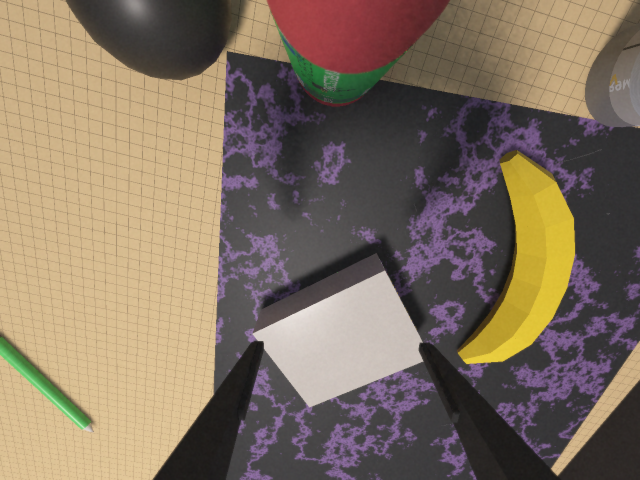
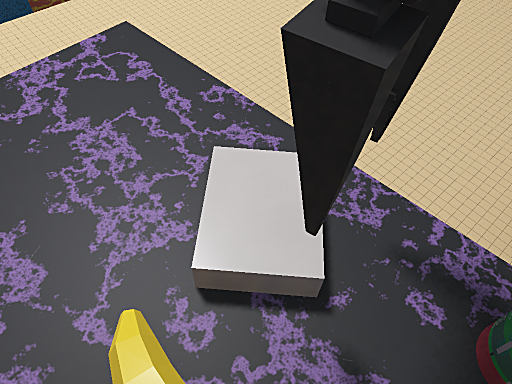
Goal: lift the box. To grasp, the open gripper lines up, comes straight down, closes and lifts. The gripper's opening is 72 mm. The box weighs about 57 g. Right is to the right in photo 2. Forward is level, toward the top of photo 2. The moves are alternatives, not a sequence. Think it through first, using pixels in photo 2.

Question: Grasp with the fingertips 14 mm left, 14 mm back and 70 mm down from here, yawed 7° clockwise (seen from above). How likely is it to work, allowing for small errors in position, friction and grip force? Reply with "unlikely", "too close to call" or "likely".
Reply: Open fingertips: (271, 303) and (335, 228)
Their height above the table: 12 mm
Way in: clear.
The fingers overlap it by 17 mm from their tips.
They meet a corner or a slope.
That's too steep for friction to hold.
Answer: unlikely

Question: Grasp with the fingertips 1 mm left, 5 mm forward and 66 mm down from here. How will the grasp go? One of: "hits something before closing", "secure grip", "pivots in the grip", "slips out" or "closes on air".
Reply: Open fingertips: (296, 275) and (346, 200)
Their height above the table: 16 mm
Way in: a finger hits the box at (295, 267).
Answer: hits something before closing
